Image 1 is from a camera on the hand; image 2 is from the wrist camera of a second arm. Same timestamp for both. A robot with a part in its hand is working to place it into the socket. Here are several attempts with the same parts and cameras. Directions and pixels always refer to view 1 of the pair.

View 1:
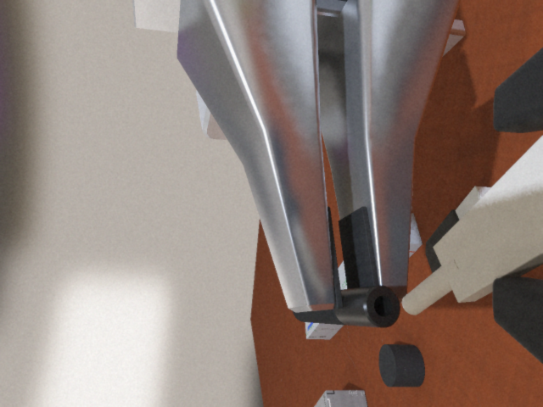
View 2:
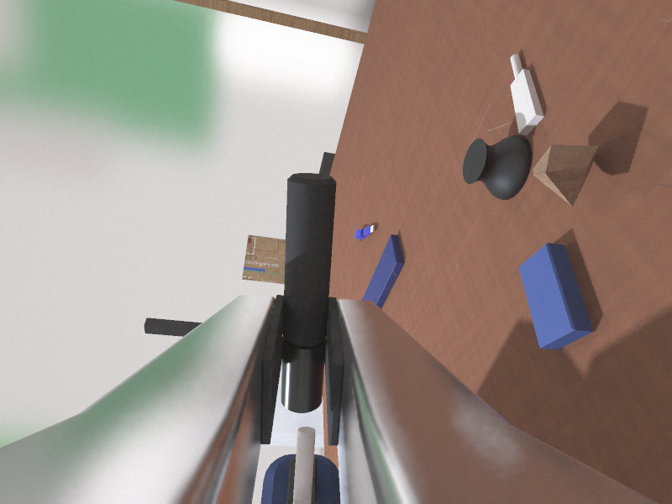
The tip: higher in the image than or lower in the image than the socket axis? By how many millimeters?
0.0 mm

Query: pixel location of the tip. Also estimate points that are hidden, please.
[411, 305]

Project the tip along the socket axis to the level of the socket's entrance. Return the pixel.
[389, 305]

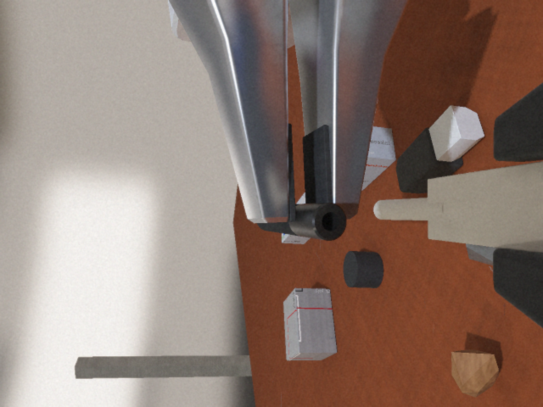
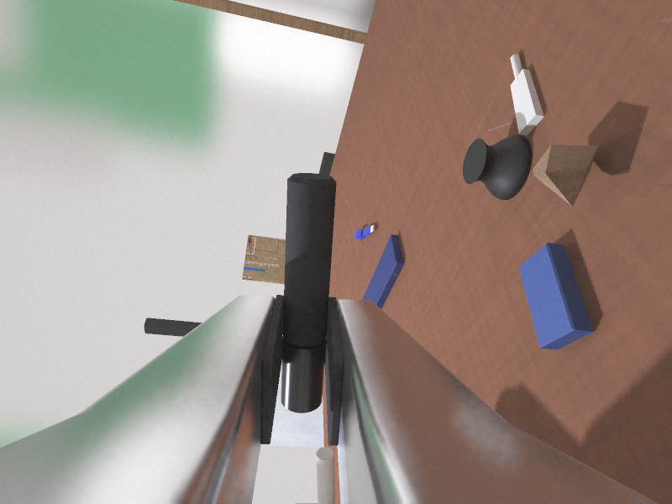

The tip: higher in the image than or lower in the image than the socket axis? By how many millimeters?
2.5 mm higher

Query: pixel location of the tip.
[381, 209]

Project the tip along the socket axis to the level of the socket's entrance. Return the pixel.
[352, 210]

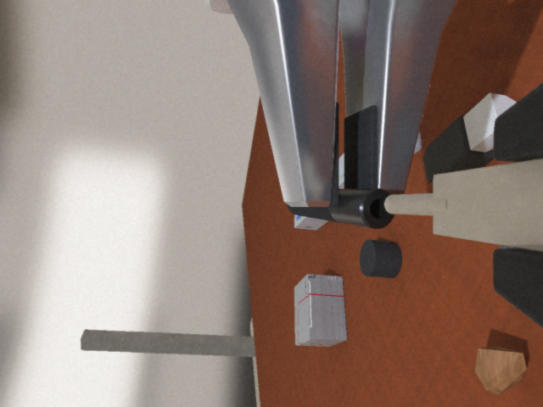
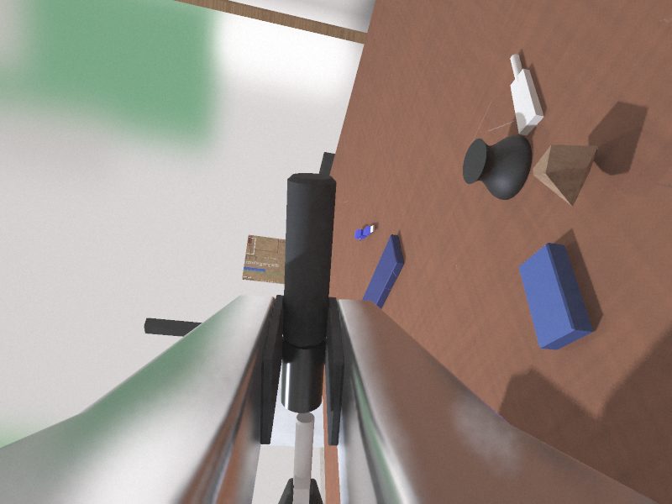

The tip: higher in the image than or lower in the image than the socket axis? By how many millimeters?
1.0 mm higher

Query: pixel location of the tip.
[392, 204]

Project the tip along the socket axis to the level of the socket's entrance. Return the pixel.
[383, 203]

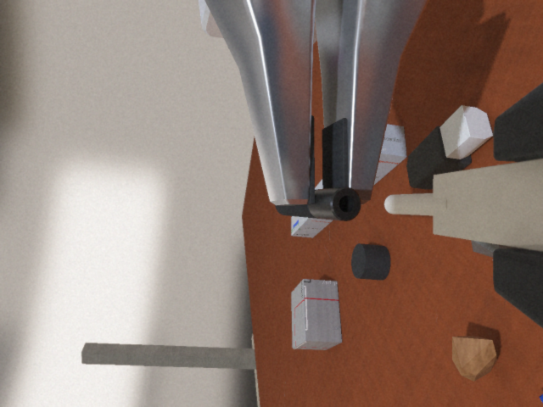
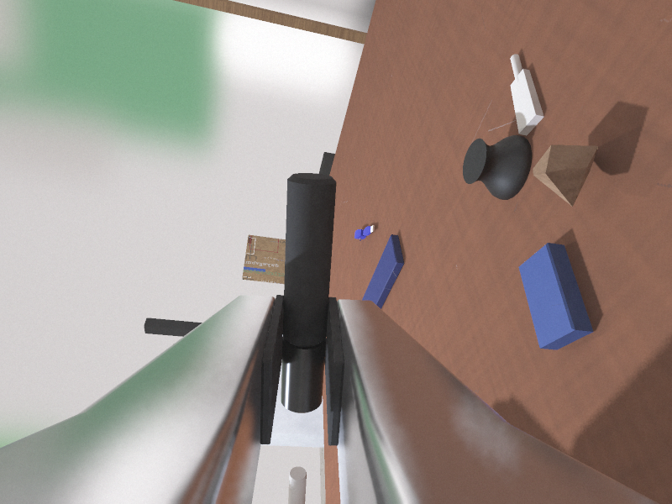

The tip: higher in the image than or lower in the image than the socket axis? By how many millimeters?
0.0 mm

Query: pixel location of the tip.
[392, 204]

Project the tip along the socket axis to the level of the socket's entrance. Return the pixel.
[346, 204]

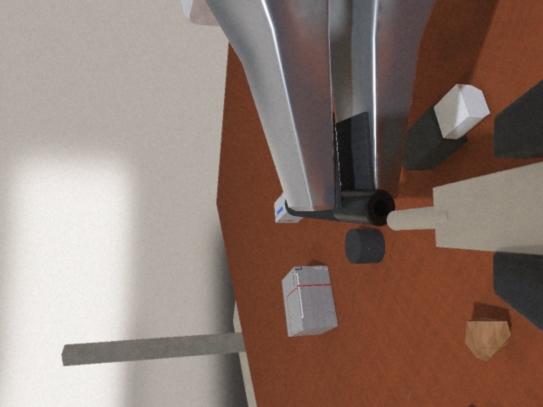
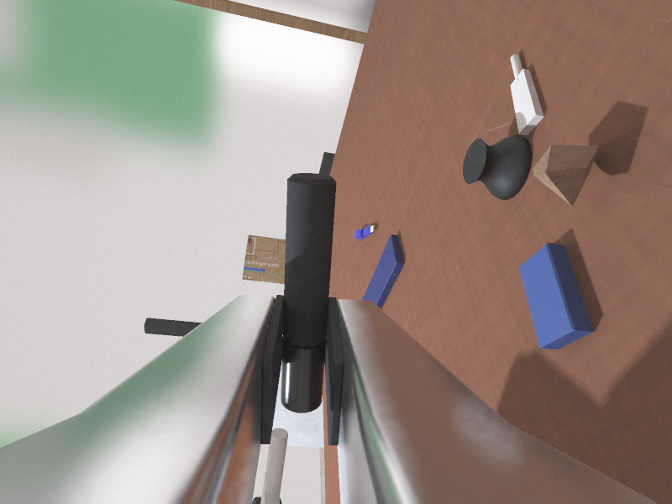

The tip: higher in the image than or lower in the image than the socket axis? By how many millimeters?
2.3 mm lower

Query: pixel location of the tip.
[394, 220]

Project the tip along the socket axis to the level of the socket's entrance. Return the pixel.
[365, 217]

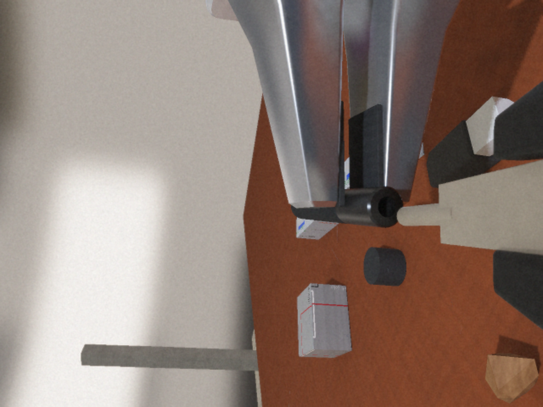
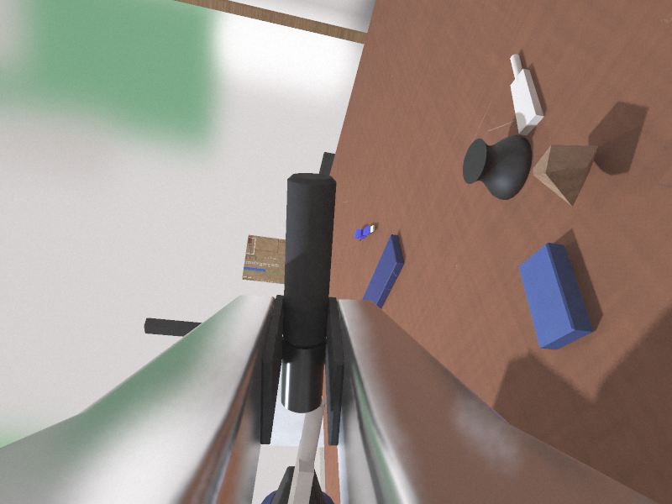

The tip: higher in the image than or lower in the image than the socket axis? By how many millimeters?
1.7 mm lower

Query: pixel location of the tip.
[405, 216]

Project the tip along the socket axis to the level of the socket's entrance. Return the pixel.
[400, 216]
